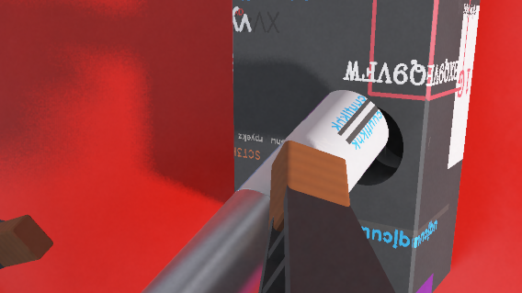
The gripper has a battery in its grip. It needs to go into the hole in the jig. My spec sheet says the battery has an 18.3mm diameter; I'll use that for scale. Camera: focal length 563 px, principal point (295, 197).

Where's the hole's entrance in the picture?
(364, 145)
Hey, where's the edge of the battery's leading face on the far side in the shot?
(327, 128)
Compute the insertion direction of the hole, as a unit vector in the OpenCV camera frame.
[0.51, -0.25, 0.82]
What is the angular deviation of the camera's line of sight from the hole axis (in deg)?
26.3°
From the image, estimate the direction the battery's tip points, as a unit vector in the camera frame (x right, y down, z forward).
[0.54, -0.64, 0.55]
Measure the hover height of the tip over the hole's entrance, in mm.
7 mm
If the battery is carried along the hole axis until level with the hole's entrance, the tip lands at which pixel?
(366, 118)
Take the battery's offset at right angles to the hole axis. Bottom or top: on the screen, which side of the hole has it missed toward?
top
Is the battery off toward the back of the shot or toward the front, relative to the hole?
Toward the front
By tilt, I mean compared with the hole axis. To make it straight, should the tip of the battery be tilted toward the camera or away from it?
The tip should be tilted 16.9° away from the camera.
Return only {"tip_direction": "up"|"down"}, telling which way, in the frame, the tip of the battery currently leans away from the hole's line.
{"tip_direction": "up"}
